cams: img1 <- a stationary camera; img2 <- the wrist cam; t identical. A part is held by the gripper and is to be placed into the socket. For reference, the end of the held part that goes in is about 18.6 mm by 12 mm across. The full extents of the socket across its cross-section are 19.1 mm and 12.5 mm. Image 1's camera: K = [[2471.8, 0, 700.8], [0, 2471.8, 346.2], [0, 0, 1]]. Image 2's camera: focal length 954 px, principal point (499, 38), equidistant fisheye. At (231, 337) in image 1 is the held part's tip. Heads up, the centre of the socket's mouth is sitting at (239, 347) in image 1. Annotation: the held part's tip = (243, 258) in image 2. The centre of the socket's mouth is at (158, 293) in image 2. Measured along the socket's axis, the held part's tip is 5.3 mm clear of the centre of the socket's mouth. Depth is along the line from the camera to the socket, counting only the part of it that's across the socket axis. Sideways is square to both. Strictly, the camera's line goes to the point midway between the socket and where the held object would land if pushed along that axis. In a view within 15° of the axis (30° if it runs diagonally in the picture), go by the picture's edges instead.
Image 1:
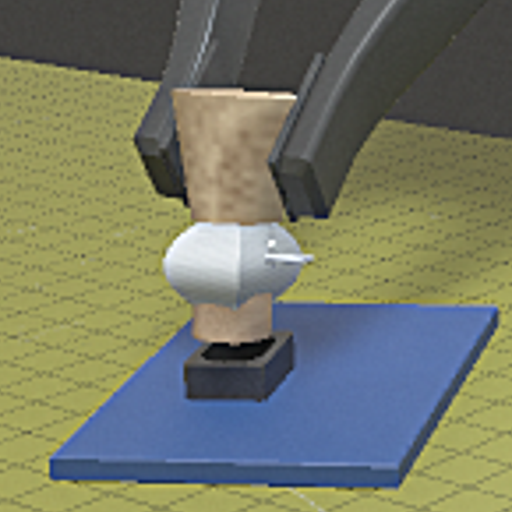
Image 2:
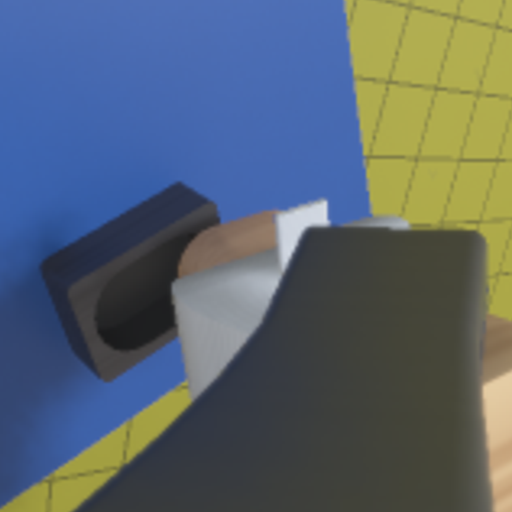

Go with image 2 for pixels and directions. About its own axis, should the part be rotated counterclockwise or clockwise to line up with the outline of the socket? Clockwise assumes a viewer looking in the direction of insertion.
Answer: counterclockwise
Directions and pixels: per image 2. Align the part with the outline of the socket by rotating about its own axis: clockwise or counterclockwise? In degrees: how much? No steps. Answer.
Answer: counterclockwise, 9°
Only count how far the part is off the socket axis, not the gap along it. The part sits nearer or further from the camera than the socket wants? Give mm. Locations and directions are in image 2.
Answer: Further, 3.6 mm.
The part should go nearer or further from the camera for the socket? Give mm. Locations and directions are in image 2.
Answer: Nearer, 3.6 mm.
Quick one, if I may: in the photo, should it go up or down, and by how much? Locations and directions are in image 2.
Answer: Down, 9.6 mm
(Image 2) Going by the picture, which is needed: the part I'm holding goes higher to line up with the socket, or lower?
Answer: lower
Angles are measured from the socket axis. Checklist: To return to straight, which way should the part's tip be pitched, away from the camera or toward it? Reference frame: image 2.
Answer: The tip should be pitched 9° toward the camera.
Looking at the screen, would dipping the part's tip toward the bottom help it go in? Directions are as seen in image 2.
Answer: Yes
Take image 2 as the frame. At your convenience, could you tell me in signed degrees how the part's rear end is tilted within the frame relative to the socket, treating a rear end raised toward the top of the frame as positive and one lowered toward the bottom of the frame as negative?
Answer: -8°
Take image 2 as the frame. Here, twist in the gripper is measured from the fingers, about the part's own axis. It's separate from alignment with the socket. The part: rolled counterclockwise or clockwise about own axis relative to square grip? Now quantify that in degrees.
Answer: 0°
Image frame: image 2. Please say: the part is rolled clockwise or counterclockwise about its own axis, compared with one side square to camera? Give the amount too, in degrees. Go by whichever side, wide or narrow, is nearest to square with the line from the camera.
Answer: clockwise, 34°
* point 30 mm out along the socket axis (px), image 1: (228, 198)
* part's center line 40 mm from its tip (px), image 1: (241, 127)
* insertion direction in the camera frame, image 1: [0.01, 0.95, 0.31]
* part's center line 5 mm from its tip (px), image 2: (262, 276)
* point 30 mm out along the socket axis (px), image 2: (324, 411)
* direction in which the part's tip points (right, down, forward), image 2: [-0.65, -0.26, 0.71]
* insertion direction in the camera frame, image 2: [-0.79, -0.24, 0.56]
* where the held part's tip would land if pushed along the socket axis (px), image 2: (217, 242)
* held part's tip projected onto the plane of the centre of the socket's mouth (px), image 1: (233, 364)
